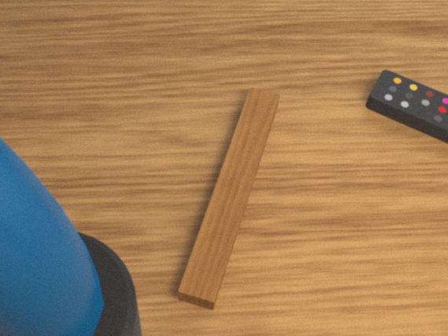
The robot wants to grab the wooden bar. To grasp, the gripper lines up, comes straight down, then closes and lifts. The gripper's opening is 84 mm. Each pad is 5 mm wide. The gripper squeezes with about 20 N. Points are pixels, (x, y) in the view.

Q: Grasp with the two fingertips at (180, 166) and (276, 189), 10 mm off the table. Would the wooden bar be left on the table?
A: No.
